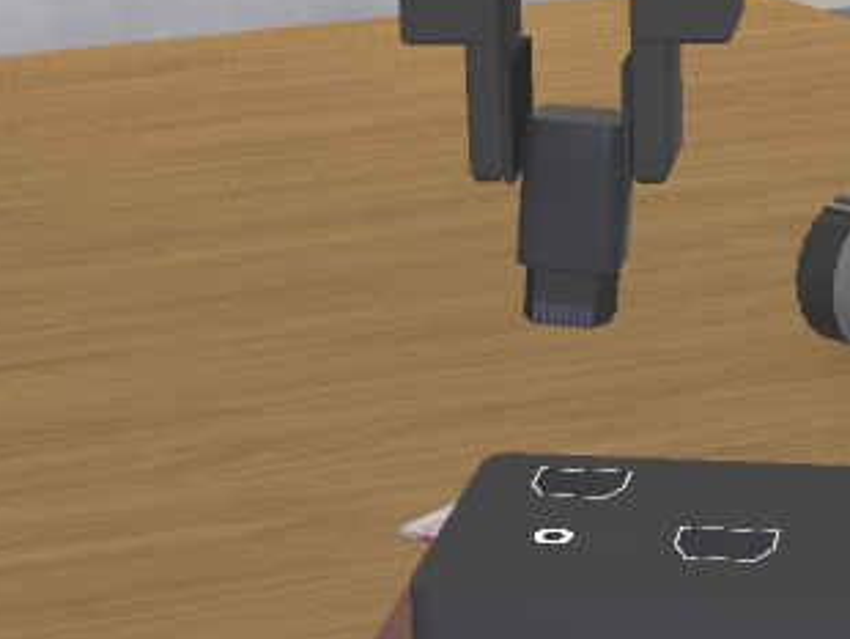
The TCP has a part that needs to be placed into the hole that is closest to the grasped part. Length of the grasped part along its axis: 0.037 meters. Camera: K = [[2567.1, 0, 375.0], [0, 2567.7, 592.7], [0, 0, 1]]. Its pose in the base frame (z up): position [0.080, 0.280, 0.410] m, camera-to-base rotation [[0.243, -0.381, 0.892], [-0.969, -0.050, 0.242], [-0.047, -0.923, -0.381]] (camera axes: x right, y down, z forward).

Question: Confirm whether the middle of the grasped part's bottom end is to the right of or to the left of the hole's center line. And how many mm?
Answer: 1.6 mm left
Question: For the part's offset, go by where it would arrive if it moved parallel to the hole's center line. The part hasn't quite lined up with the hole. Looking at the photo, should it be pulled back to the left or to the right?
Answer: It should be pulled back to the right.
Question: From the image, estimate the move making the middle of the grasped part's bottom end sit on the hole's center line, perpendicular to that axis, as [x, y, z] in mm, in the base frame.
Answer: [-3.1, -2.2, 0.0]
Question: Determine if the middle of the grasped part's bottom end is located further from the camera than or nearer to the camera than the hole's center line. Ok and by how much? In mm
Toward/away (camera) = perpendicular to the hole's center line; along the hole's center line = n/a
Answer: 3.4 mm further
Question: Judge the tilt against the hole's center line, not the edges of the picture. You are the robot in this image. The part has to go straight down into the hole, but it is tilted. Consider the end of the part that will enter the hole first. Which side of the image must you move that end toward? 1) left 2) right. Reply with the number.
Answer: 2
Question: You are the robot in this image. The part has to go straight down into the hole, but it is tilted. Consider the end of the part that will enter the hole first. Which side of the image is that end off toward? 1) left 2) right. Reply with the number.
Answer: 1
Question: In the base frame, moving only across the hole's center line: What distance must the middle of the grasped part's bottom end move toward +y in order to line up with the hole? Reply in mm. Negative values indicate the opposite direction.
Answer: -2.2
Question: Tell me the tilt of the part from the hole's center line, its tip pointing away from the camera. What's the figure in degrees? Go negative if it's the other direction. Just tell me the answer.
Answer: -2
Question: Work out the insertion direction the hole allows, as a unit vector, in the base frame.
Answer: [0.00, 0.00, -1.00]
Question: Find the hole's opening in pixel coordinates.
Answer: (579, 483)
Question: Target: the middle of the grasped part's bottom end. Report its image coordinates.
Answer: (567, 317)
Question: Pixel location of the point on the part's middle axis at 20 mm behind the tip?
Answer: (575, 210)
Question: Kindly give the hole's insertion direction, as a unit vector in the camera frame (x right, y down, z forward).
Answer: [0.05, 0.92, 0.38]
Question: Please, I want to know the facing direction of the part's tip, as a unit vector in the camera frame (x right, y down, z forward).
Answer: [-0.04, 0.93, 0.35]
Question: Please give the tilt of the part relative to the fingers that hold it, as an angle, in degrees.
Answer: 7
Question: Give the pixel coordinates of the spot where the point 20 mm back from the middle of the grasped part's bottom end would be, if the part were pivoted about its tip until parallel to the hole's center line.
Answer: (565, 210)
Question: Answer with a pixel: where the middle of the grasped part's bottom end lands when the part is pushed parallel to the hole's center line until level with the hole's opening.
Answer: (571, 477)
